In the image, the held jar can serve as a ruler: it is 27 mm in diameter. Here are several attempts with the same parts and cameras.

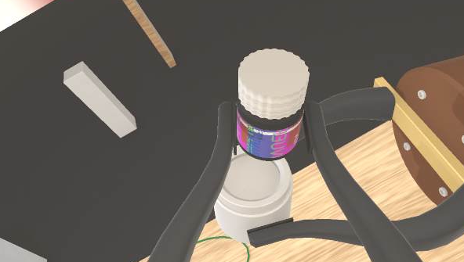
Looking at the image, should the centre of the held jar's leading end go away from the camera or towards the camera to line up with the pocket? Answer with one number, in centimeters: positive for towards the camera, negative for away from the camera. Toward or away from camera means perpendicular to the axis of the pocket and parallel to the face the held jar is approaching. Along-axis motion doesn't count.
0.26
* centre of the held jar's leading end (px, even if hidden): [266, 137]

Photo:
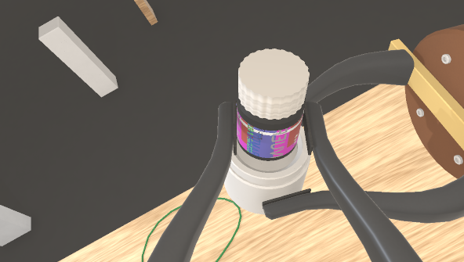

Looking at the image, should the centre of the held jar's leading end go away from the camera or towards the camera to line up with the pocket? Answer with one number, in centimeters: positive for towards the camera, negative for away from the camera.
0.05
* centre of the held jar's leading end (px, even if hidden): [266, 137]

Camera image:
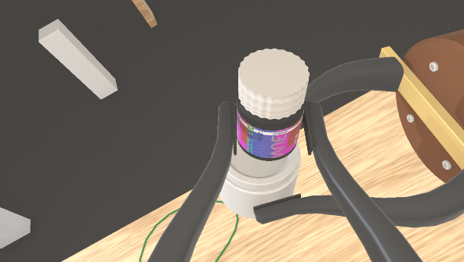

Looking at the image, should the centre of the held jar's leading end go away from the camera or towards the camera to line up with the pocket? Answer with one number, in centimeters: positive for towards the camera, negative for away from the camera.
0.07
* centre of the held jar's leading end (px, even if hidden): [266, 137]

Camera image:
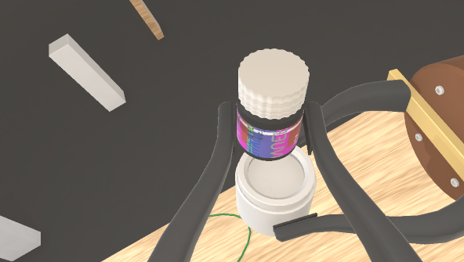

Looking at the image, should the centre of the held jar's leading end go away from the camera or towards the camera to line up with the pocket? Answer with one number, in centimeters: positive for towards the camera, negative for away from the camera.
0.03
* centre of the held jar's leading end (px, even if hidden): [266, 137]

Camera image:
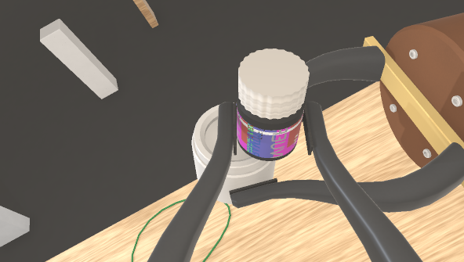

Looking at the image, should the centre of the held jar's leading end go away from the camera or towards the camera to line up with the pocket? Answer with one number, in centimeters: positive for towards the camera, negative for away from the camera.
-0.45
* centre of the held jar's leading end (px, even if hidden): [266, 137]

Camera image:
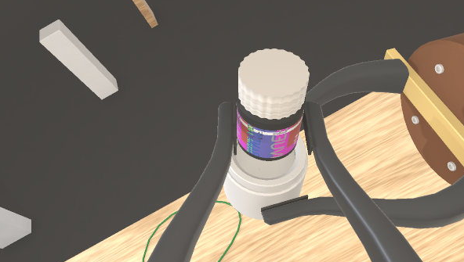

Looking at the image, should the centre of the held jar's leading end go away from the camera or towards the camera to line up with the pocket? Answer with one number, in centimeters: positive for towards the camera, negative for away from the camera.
0.00
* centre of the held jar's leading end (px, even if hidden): [266, 137]

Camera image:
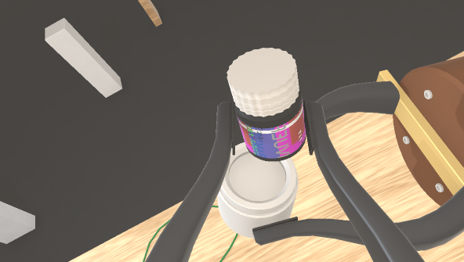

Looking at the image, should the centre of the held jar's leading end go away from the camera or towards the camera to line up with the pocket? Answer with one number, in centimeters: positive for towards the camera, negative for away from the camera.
0.43
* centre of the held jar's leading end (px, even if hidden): [275, 139]

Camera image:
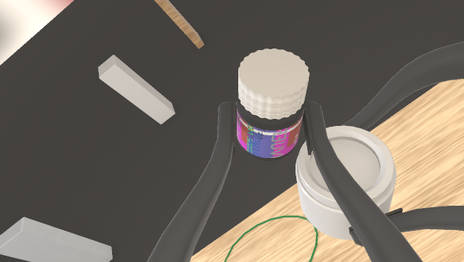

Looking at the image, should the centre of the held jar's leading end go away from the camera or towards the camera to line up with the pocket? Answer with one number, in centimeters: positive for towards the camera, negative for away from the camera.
1.23
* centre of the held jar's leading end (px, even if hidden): [266, 137]
